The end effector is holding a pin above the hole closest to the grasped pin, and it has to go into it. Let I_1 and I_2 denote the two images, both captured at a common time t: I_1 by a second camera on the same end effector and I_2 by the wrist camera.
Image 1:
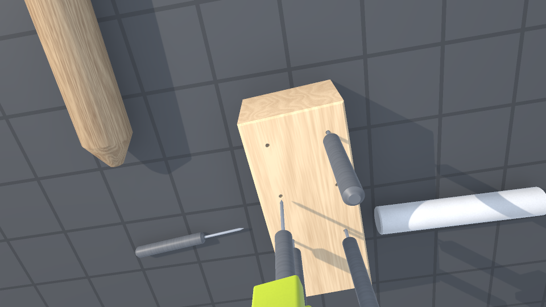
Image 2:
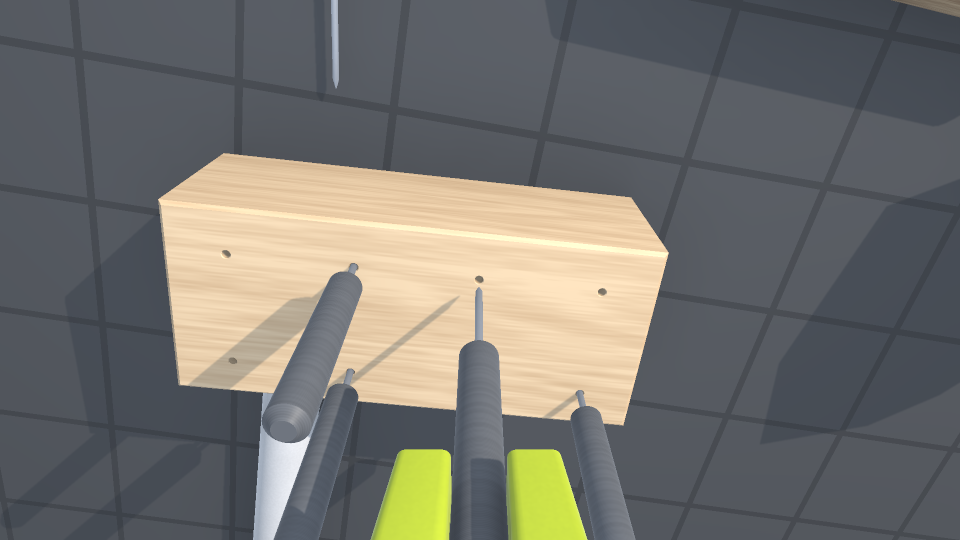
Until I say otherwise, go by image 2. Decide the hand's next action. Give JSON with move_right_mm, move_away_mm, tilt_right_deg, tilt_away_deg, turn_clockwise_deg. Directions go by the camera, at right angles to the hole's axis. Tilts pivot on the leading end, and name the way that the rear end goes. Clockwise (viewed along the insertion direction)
{"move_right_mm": 0.0, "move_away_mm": -0.1, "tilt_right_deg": 0, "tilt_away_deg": 0, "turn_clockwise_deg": 0}
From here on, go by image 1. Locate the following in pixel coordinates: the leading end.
(281, 200)
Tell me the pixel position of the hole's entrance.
(280, 196)
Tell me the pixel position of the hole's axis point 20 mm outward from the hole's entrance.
(282, 216)
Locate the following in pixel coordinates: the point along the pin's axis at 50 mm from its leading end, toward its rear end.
(284, 261)
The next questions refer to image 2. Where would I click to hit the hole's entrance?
(478, 280)
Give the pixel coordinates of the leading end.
(478, 287)
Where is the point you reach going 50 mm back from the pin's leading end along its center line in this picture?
(478, 408)
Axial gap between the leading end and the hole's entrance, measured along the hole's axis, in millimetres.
3.9 mm
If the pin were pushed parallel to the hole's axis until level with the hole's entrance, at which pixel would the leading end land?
(478, 280)
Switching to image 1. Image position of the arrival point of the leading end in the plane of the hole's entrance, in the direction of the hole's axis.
(281, 196)
